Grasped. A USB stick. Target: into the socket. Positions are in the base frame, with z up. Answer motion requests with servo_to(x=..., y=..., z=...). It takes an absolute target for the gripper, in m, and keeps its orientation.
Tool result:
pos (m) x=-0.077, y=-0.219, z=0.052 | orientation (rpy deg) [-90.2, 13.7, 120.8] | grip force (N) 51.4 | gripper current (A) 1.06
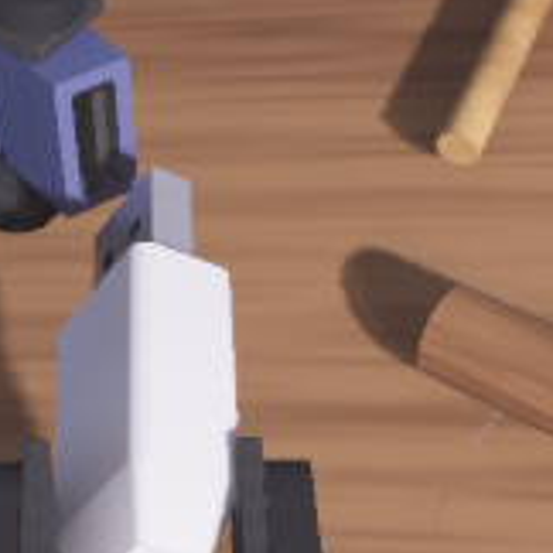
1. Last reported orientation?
[-90.2, 13.7, 120.8]

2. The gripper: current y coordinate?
-0.219 m
